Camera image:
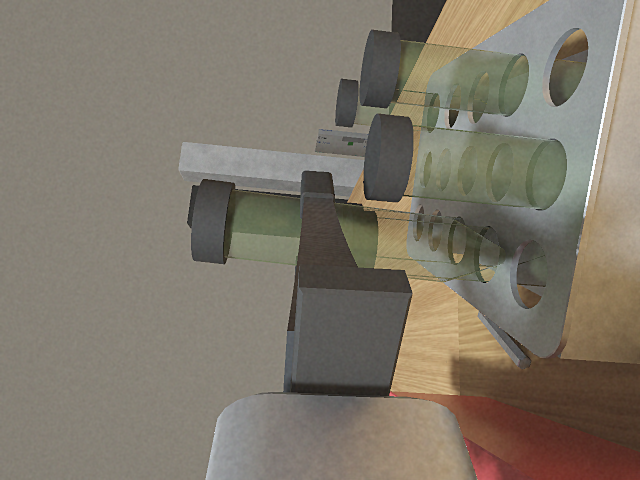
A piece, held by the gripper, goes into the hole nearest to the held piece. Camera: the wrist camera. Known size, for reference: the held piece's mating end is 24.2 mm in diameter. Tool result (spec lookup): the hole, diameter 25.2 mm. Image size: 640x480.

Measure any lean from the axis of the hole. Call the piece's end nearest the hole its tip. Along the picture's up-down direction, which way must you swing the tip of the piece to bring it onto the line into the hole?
Upward

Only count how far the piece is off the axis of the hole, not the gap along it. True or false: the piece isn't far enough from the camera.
False

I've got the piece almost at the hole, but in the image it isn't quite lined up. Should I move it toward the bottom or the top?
bottom
